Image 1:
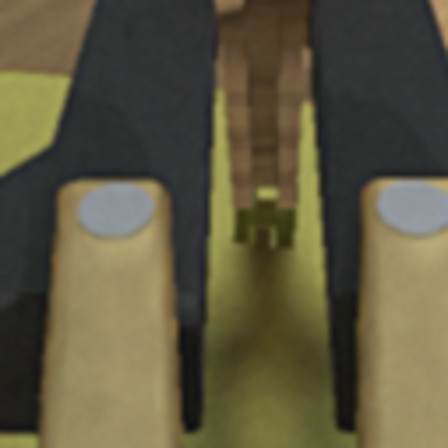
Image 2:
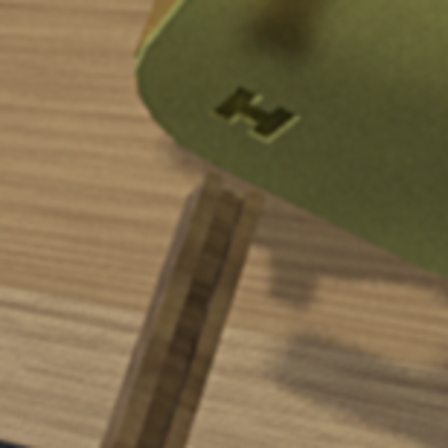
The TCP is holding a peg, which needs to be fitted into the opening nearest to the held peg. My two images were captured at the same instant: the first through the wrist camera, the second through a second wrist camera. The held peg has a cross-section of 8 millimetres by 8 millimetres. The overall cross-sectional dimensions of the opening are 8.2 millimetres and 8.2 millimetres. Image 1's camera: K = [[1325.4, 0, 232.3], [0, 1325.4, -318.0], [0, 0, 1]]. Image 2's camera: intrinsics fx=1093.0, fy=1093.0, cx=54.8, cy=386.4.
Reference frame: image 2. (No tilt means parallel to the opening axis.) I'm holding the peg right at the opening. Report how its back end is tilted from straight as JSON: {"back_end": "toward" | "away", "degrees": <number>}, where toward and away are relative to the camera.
{"back_end": "toward", "degrees": 2}
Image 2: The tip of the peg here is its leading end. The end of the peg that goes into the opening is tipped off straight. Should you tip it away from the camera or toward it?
toward
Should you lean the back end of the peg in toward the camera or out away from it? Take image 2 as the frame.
away
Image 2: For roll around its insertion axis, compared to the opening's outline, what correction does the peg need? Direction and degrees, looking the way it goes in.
Clockwise 6°
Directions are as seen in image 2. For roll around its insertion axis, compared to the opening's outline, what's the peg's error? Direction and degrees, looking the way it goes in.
Counterclockwise 6°
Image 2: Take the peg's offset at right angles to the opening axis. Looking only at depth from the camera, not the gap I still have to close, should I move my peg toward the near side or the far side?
Toward the near side.
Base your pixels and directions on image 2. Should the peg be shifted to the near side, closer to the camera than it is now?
Yes
